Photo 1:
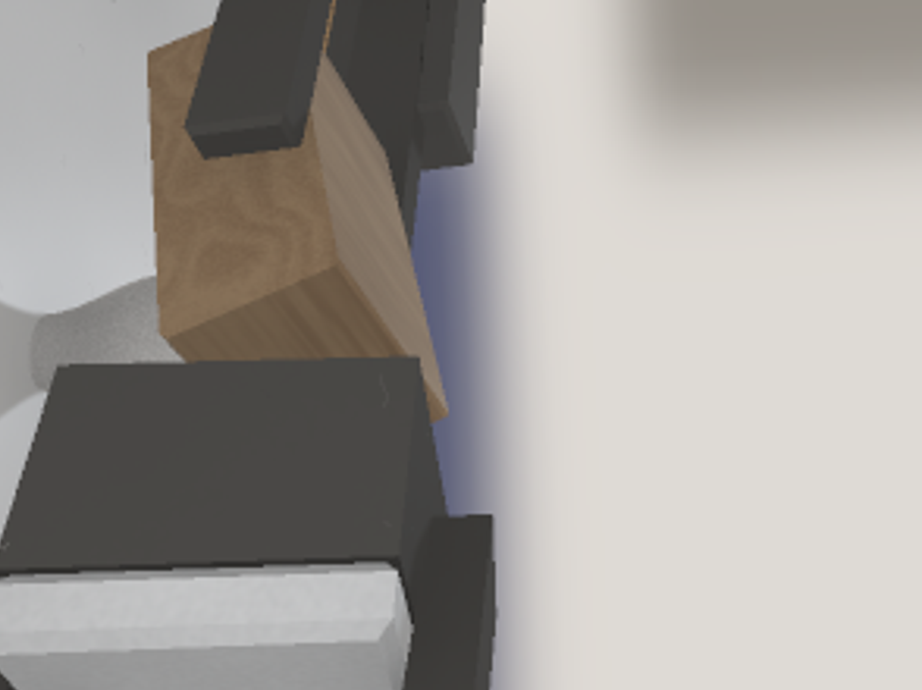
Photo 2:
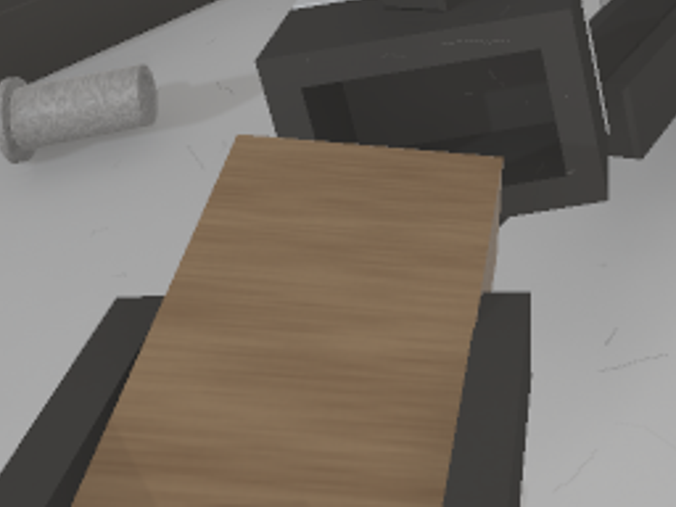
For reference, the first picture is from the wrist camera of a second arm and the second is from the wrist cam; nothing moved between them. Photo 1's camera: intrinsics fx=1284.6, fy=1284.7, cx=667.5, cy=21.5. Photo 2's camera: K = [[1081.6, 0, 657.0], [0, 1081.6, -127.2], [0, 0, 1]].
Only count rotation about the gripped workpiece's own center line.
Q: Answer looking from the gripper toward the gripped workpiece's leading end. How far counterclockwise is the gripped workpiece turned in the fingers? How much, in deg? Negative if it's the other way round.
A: -5
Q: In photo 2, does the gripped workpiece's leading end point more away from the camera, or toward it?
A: away
